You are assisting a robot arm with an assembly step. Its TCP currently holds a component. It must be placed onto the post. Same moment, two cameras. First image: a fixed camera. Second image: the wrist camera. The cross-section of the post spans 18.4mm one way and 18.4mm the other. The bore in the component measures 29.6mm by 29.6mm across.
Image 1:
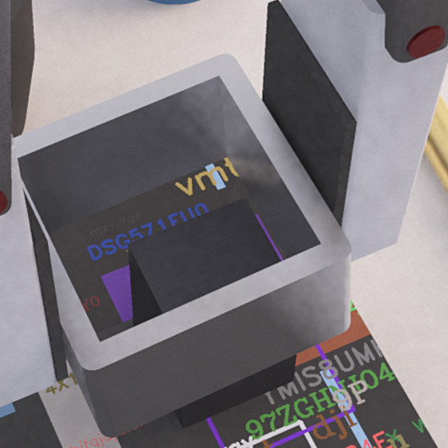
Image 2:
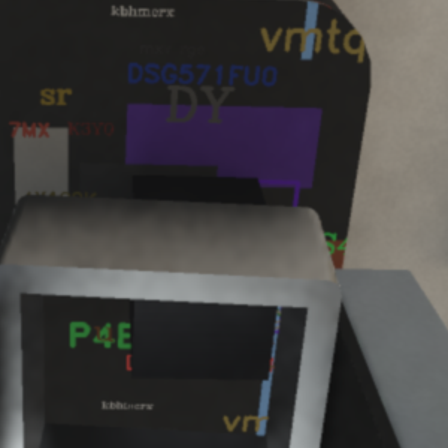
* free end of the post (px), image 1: (214, 271)
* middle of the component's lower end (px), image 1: (176, 277)
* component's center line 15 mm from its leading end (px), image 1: (166, 218)
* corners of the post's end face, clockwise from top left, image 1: (127, 243), (245, 197), (303, 299), (181, 350)
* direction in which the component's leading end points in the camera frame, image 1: [0.04, 0.58, 0.81]
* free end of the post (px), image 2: (205, 320)
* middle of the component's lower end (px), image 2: (160, 332)
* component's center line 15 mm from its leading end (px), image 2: (157, 398)
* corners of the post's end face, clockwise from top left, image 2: (136, 255), (283, 258), (268, 380), (131, 377)
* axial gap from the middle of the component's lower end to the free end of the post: 3 mm
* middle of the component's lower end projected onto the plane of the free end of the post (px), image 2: (159, 320)
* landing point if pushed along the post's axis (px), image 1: (176, 288)

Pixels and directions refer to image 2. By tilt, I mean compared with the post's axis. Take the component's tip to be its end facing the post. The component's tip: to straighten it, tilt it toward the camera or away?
Toward, by 2.7°.

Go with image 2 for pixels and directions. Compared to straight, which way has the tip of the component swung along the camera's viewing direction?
Away from the camera

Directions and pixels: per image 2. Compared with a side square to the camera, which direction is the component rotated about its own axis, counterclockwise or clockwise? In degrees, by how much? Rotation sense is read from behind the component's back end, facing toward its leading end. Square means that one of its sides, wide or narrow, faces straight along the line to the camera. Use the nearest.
clockwise, 0.8°

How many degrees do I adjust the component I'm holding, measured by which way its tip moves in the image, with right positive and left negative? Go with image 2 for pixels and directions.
-3.4°

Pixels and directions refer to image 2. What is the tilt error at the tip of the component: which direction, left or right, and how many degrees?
Right, 3.4°
